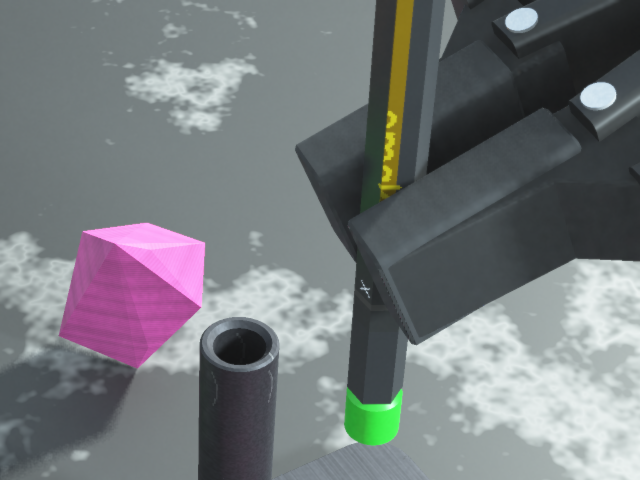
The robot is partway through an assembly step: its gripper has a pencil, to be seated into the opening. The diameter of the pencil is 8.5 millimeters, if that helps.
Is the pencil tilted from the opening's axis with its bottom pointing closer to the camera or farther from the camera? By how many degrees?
1° farther
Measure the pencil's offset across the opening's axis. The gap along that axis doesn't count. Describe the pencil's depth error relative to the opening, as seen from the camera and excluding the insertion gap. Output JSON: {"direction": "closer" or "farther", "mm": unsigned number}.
{"direction": "closer", "mm": 20.1}
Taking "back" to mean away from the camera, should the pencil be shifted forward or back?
back
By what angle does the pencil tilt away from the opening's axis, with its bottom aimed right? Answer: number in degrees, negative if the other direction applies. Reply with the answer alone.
+1
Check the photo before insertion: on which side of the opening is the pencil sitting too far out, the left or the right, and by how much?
The right, 22.3 mm
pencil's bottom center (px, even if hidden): [370, 429]
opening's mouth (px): [239, 342]
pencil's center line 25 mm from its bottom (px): [381, 311]
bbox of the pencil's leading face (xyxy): [350, 414, 391, 444]
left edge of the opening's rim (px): [212, 340]
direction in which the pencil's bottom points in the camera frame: [-0.04, 0.77, 0.64]
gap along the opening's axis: 2.6 mm
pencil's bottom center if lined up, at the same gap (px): [240, 331]
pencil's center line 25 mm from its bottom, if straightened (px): [385, 310]
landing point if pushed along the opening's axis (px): [369, 440]
